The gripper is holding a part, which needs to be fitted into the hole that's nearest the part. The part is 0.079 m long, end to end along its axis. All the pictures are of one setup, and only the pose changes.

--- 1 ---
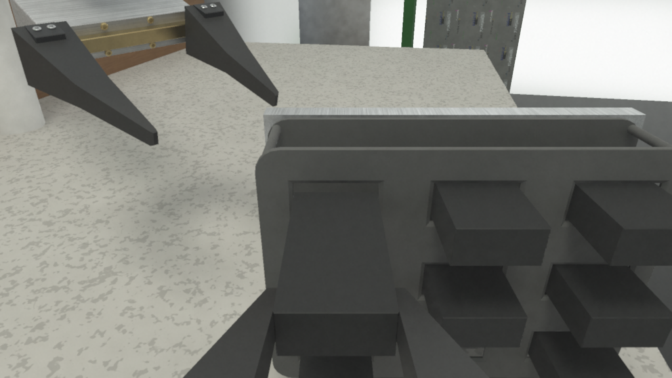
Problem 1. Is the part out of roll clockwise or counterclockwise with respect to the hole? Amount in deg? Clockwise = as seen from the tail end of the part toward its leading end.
0 degrees
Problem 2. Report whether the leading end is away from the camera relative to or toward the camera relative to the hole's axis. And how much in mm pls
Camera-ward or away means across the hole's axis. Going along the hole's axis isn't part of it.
0.0 mm
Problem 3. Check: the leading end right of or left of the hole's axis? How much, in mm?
0.0 mm
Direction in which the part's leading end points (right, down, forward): [0.00, -0.46, 0.89]

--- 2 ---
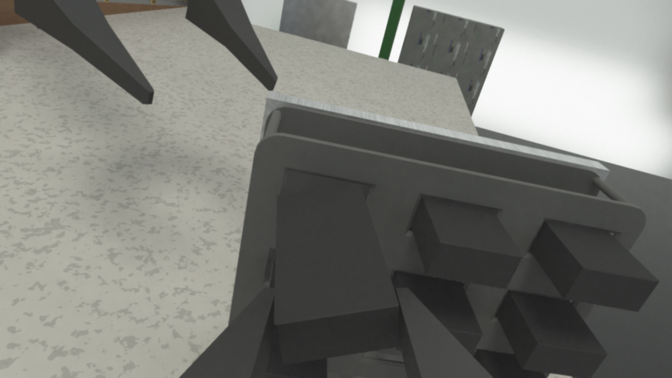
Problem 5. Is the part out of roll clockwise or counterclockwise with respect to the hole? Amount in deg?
Counterclockwise, 19 degrees
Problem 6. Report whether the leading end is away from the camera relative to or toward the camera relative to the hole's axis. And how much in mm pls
Toward, 2.1 mm
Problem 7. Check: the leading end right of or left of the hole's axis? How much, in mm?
Left, 2.2 mm
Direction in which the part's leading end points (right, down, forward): [-0.10, -0.48, 0.87]

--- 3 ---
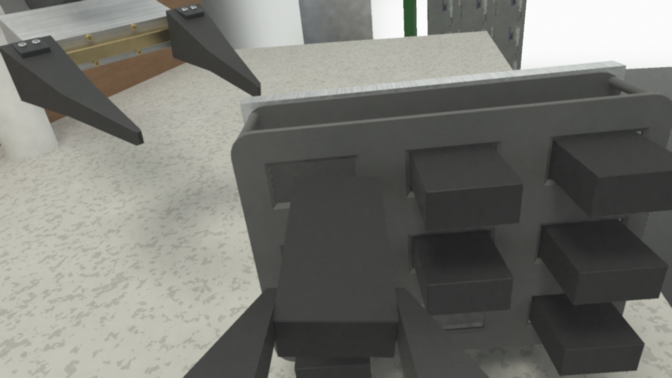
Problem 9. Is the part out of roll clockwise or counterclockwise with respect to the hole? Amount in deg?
Clockwise, 6 degrees
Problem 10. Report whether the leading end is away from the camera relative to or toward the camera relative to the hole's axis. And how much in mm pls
Toward, 1.5 mm
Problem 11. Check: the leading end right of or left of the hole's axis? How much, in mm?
Right, 11.0 mm
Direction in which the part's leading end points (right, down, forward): [0.01, -0.58, 0.81]

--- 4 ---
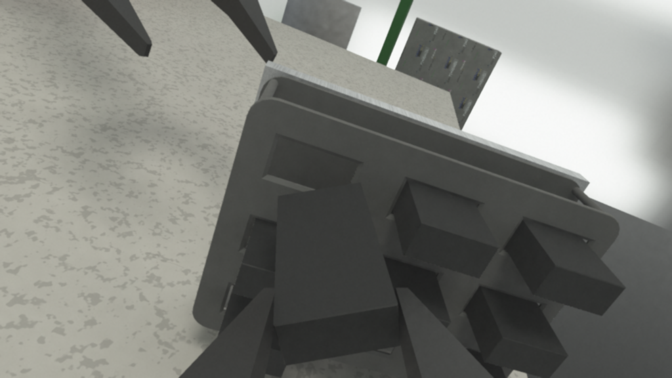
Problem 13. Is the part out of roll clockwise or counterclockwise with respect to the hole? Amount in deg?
Counterclockwise, 28 degrees
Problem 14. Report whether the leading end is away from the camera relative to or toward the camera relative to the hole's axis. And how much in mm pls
Away, 9.5 mm
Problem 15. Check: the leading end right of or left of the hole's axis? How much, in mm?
Right, 6.1 mm
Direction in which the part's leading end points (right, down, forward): [-0.10, -0.49, 0.87]

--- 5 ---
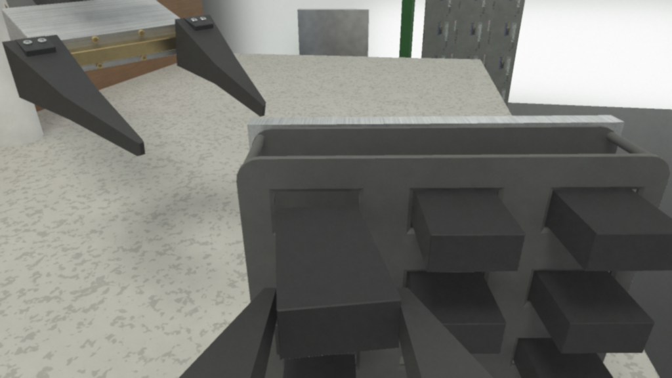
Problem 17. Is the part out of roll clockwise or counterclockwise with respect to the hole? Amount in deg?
0 degrees
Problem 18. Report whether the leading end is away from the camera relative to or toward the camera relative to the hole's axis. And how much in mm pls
Away, 2.7 mm
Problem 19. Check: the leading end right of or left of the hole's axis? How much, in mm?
Right, 0.3 mm
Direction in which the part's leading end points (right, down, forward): [-0.14, -0.35, 0.93]

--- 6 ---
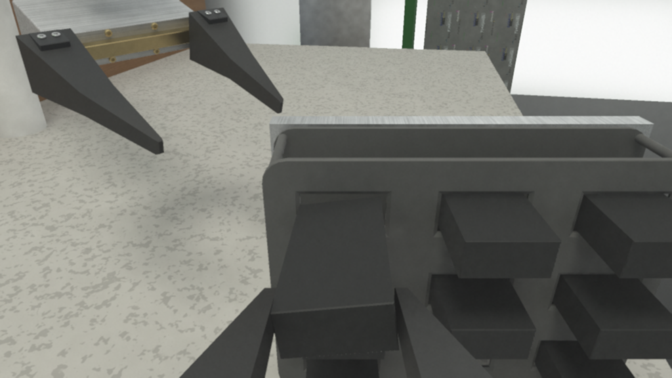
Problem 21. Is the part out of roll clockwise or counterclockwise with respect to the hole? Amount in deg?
Counterclockwise, 8 degrees
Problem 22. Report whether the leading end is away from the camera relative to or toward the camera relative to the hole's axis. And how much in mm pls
Away, 0.6 mm
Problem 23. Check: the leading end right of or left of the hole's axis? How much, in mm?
Left, 0.5 mm
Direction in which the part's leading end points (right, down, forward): [0.04, -0.39, 0.92]

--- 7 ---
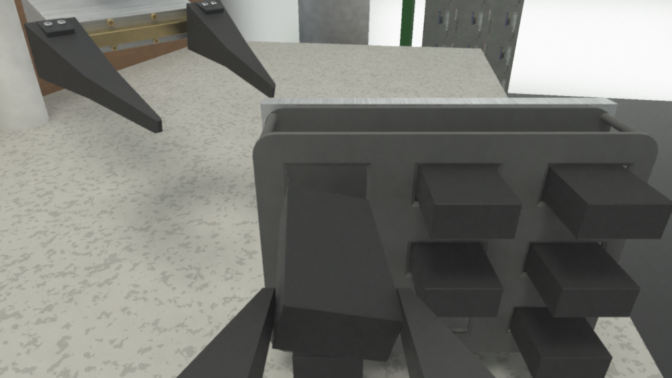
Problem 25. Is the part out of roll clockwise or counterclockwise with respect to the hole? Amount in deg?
Clockwise, 14 degrees
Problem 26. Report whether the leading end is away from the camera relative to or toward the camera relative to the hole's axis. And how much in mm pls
Away, 0.1 mm
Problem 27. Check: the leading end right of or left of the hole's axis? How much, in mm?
Left, 1.2 mm
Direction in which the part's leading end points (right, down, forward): [-0.08, -0.46, 0.88]
